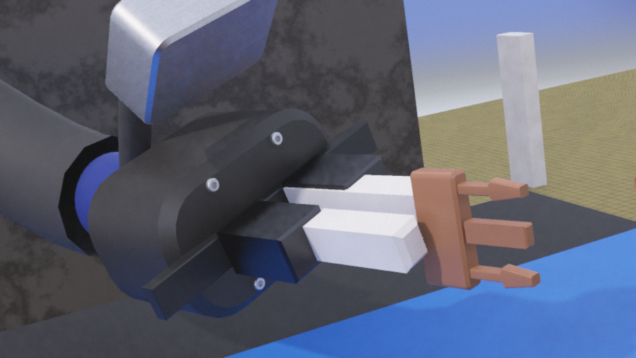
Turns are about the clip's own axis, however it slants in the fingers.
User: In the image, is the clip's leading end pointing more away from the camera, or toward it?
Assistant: toward
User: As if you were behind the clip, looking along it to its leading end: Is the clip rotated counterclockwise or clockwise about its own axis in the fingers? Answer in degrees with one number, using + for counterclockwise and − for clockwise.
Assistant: 16
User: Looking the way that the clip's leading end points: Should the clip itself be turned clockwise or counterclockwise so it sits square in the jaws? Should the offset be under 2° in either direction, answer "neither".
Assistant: clockwise
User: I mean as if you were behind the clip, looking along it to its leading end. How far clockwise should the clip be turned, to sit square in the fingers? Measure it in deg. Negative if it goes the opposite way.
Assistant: 16
